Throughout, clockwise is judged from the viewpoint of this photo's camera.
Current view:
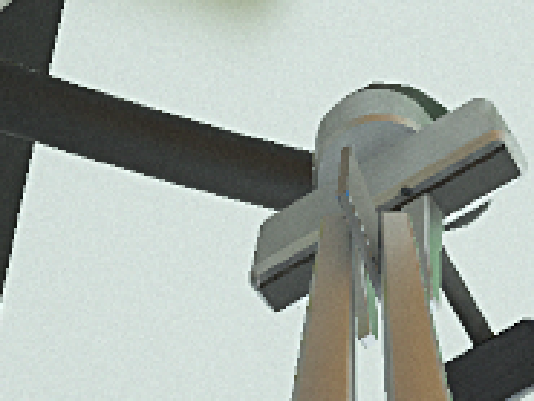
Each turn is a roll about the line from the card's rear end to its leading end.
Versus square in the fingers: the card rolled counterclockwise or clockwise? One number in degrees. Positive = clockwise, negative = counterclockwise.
-19
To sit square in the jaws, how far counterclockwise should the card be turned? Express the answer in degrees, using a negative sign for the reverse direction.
-19
